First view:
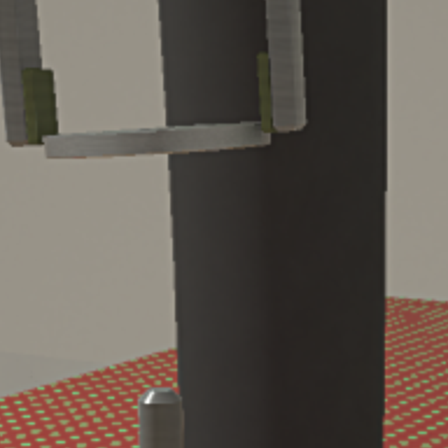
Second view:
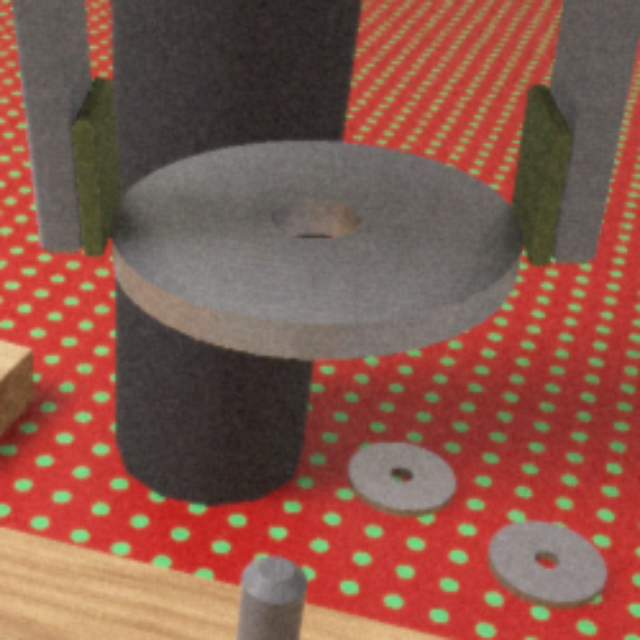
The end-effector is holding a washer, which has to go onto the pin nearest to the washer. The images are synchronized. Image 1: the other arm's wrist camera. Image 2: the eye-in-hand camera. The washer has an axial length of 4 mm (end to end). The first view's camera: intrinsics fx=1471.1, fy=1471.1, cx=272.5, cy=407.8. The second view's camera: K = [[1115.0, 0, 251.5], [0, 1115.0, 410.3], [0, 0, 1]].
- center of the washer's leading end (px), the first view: (158, 150)
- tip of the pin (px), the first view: (160, 389)
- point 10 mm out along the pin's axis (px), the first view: (159, 339)
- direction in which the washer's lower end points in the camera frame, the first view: [0.06, 0.98, 0.21]
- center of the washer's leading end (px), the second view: (314, 253)
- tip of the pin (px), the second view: (276, 568)
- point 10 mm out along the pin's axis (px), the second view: (283, 510)
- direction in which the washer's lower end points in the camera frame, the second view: [0.00, 0.82, 0.58]
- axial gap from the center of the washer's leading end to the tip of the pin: 46.4 mm
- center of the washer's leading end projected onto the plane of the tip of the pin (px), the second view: (275, 569)
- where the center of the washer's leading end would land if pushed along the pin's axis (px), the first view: (160, 389)
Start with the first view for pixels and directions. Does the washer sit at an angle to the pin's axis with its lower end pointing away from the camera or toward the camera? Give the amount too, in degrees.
toward, 1 deg
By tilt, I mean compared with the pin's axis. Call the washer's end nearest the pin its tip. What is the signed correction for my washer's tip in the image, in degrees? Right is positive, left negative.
-4°
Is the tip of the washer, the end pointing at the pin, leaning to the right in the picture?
Yes
